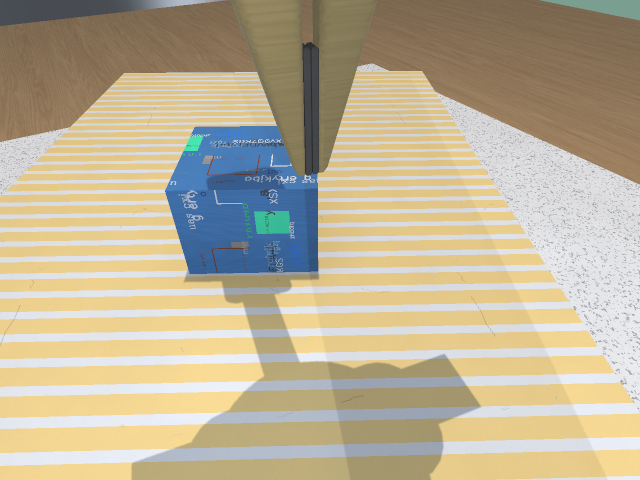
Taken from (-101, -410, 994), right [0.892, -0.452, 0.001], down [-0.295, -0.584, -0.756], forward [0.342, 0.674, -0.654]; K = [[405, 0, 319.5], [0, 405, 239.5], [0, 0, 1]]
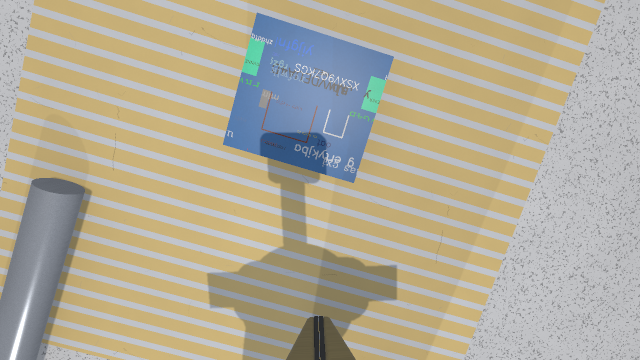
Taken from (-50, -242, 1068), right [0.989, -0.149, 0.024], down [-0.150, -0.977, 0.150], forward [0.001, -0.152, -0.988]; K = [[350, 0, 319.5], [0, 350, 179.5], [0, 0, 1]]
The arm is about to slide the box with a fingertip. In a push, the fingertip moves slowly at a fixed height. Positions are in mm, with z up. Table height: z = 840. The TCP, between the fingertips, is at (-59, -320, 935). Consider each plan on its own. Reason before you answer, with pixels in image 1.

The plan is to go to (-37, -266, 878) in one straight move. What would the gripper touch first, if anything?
Path of the gripper's tip: (310, 171) to (304, 208)
Height above the table: 95 mm to 38 mm
After 69 mm, a finger hits the box at (313, 188).
Answer: The box

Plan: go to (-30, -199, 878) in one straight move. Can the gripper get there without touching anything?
Path of the gripper's tip: (310, 171) to (266, 146)
Height above the table: 95 mm to 38 mm
After 100 mm, a finger hits the box at (272, 148).
Answer: No.

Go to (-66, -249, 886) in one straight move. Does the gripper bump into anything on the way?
Path of the gripper's tip: (310, 171) to (231, 192)
Height above the table: 95 mm to 46 mm
After 75 mm, a finger hits the box at (240, 187).
Answer: Yes

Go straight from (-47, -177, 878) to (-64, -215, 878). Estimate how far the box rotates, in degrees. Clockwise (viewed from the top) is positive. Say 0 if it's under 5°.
Center of mass: (254, 197)
Path: (229, 136) to (218, 171)
Looking along the push, its line passes 19 mm right of the center of mass.
Pushing on the right turns it counterclockwise.
Answer: -25

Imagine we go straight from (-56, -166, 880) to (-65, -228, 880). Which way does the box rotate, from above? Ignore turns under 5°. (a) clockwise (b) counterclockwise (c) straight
Center of mass: (254, 197)
Path: (209, 129) to (223, 180)
Looking along the push, its line passes 15 mm right of the center of mass.
Pushing on the right turns it counterclockwise.
Answer: b

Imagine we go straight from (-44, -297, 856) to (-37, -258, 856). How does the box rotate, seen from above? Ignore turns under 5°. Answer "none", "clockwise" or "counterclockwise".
Center of mass: (254, 197)
Path: (320, 286) to (298, 234)
Looking along the push, its line passes 18 mm right of the center of mass.
Pushing on the right turns it counterclockwise.
Answer: counterclockwise

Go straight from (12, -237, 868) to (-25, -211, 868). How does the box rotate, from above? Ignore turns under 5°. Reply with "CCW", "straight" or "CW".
Center of mass: (254, 197)
Path: (358, 174) to (282, 168)
Looking along the push, its line passes 29 mm right of the center of mass.
Pushing on the right turns it counterclockwise.
Answer: CCW
